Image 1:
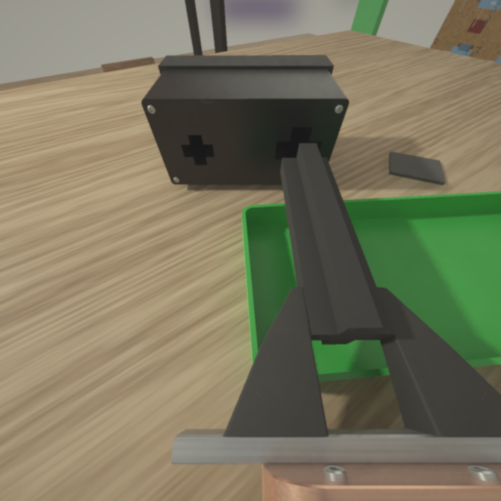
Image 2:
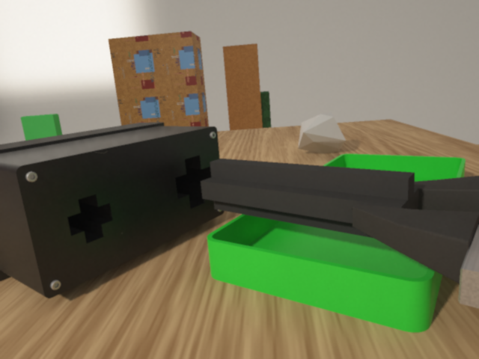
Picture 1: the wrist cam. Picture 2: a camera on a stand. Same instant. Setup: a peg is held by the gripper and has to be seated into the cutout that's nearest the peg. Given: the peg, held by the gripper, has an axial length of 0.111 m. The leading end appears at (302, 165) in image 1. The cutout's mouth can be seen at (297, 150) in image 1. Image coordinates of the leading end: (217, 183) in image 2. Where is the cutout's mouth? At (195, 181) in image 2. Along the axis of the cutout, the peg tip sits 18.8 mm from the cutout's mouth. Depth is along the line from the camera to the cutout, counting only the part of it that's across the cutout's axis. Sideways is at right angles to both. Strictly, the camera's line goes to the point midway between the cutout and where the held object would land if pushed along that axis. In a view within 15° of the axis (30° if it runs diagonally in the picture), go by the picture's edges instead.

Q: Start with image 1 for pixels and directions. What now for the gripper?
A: It's lined up and straight, so guide it straight in.
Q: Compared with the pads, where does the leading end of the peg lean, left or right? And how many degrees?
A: 0.4 degrees left
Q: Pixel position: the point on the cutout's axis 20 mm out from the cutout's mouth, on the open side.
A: (301, 166)
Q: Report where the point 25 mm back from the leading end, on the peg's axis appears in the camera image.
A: (309, 188)
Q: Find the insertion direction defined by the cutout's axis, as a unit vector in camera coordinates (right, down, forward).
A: [0.00, -0.83, 0.56]
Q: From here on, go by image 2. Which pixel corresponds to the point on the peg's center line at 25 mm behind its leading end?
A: (250, 187)
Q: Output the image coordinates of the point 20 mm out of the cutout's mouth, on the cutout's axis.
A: (218, 185)
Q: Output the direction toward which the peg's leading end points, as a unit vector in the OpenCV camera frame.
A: [-0.79, -0.09, 0.60]
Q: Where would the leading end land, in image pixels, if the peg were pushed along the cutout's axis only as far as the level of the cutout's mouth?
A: (195, 180)
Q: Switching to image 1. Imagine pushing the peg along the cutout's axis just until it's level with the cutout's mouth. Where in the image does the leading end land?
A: (299, 150)
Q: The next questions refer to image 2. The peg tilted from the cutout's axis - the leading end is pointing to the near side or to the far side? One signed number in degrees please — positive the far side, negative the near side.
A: -0.2
